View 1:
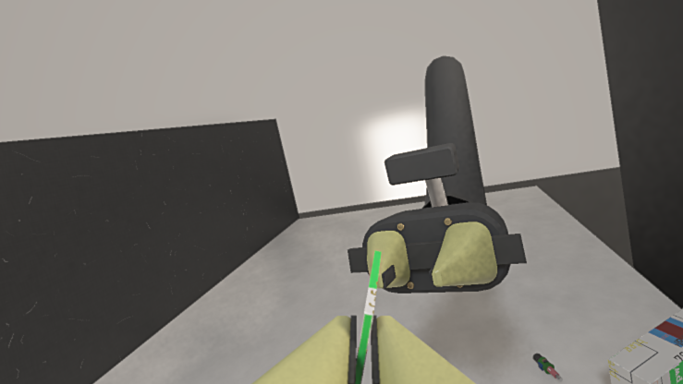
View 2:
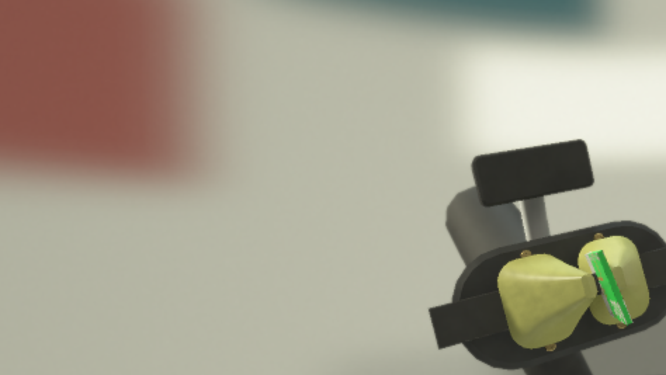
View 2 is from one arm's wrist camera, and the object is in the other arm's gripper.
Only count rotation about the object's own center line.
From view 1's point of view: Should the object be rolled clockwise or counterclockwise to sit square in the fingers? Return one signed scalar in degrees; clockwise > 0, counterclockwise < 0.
-9

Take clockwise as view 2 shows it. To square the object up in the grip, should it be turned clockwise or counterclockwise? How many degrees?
Clockwise, 9°

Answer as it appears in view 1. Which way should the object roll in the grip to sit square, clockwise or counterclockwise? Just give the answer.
Counterclockwise
